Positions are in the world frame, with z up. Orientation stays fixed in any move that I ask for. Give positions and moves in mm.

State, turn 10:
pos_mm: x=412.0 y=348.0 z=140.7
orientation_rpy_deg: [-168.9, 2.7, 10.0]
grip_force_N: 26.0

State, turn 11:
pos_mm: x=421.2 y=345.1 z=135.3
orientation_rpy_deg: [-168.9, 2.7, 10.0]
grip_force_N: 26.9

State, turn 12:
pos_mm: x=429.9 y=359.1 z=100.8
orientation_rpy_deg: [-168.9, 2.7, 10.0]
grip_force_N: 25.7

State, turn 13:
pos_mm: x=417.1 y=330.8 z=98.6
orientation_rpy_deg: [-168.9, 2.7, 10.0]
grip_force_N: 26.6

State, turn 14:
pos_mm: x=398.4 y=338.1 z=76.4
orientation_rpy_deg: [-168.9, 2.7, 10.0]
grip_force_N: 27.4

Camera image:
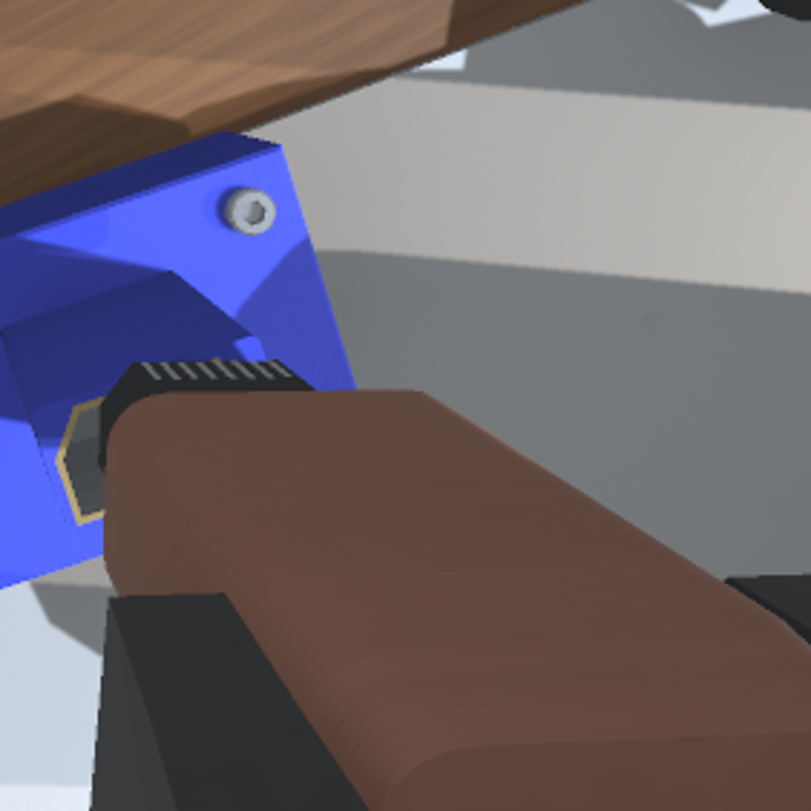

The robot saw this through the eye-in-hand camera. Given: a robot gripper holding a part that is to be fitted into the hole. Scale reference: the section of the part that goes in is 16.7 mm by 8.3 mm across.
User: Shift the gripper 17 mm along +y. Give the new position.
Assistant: x=398.4 y=355.1 z=76.4
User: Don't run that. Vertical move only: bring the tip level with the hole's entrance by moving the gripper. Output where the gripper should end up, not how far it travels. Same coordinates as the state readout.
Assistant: x=398.4 y=338.1 z=73.7
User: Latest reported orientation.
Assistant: [-168.9, 2.7, 10.0]
